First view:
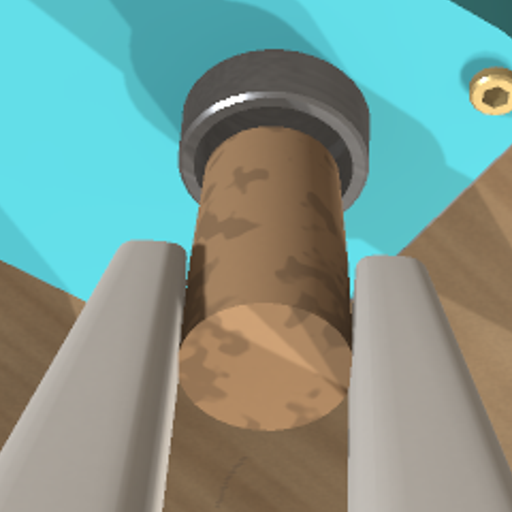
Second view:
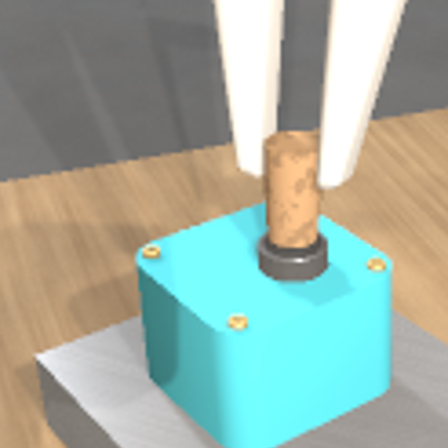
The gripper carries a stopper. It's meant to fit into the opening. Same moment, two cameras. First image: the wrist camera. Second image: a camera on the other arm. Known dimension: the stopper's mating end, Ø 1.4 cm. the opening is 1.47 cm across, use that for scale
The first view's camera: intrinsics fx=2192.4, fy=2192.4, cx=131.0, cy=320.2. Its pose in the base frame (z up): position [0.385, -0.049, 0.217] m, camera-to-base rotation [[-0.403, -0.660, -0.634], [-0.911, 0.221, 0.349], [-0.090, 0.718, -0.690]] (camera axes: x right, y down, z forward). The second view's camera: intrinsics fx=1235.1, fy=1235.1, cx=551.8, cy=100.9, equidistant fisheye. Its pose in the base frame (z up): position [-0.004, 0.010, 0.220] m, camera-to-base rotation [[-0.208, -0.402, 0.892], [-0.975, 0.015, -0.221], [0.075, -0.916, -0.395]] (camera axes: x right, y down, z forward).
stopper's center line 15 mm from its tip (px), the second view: [293, 180]
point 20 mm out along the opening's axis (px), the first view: [262, 323]
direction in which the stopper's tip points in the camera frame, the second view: [-0.11, 0.93, 0.35]
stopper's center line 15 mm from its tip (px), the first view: [268, 289]
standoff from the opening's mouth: 1.7 mm
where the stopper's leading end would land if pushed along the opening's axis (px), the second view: [292, 242]
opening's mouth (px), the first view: [273, 167]
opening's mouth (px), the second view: [292, 242]
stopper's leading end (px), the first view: [271, 179]
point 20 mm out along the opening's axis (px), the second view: [291, 169]
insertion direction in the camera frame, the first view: [0.09, -0.72, 0.69]
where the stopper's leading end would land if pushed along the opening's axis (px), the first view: [272, 167]
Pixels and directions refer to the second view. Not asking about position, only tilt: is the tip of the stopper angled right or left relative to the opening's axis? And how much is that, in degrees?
left, 2°
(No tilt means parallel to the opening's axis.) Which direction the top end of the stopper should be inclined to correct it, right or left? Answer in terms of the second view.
It should be inclined to the left.
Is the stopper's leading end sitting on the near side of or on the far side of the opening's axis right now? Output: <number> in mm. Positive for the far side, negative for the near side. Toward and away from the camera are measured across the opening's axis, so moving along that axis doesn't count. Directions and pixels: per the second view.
0.0
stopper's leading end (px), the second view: [292, 236]
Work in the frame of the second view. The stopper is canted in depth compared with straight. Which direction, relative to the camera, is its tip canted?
Toward the camera
